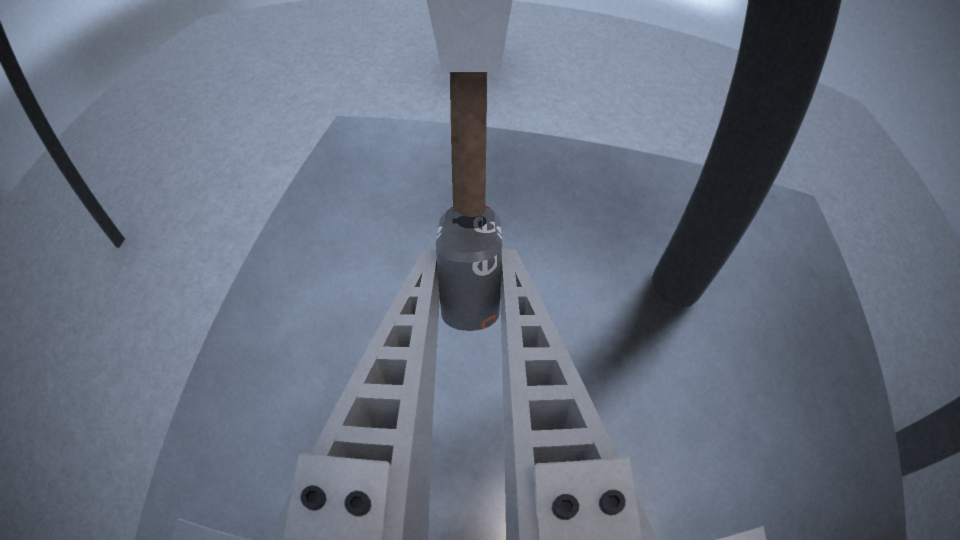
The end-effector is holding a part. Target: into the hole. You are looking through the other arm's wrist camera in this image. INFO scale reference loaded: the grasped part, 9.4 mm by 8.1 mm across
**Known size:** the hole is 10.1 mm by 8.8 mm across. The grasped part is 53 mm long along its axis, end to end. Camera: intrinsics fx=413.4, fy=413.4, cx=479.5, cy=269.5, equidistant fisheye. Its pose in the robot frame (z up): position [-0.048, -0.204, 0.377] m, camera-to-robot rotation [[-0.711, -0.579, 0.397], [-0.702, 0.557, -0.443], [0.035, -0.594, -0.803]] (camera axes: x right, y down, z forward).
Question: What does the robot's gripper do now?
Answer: It's lined up and straight, so slide it straight in.

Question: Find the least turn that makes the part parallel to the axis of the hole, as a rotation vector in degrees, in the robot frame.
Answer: [0, 0, 0]

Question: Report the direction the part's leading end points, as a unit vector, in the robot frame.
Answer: [-0.22, 0.19, -0.96]

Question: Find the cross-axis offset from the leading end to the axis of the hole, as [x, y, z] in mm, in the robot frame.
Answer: [0.1, -0.1, 0.0]
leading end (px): [471, 210]
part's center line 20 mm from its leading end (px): [471, 145]
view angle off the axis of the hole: 60 deg
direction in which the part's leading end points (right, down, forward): [-0.01, 0.80, 0.60]
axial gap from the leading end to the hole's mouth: 3.7 mm
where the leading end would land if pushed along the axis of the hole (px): [471, 221]
